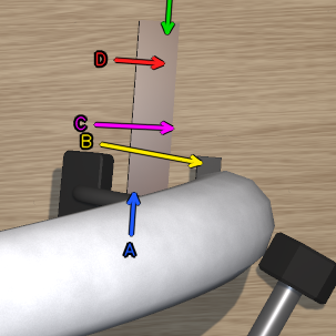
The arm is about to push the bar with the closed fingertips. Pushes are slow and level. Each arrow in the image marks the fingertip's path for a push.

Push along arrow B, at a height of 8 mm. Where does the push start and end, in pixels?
From [101, 144] to [200, 162]

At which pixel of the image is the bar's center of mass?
[152, 119]

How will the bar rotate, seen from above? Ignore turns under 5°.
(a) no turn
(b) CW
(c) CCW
c
